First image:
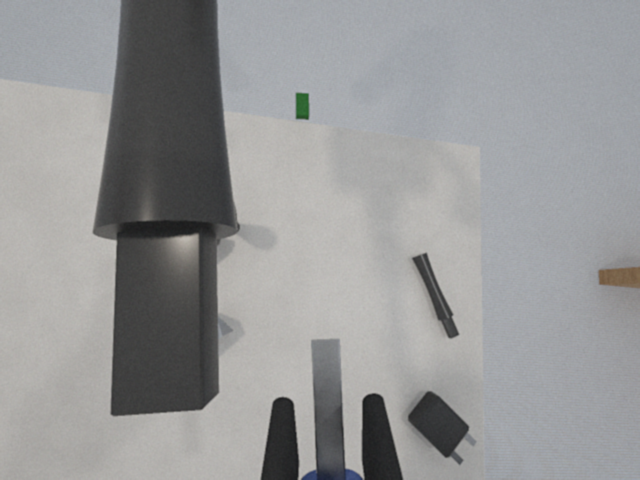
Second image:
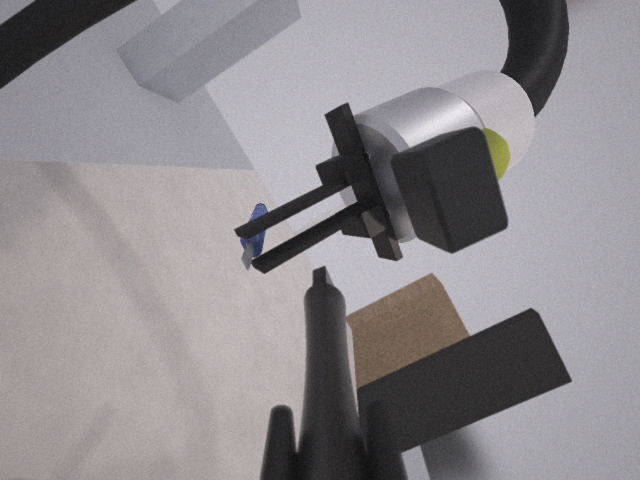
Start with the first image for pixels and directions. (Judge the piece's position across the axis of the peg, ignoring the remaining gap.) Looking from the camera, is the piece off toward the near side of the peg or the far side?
Near side
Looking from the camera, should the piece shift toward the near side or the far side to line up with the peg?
Far side
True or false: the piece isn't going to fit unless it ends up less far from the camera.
False
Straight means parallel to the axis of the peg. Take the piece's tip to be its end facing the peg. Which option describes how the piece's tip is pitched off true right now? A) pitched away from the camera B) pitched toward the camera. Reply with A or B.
B
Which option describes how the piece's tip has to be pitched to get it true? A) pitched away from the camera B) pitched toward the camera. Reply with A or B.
A
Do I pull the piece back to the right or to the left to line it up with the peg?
right
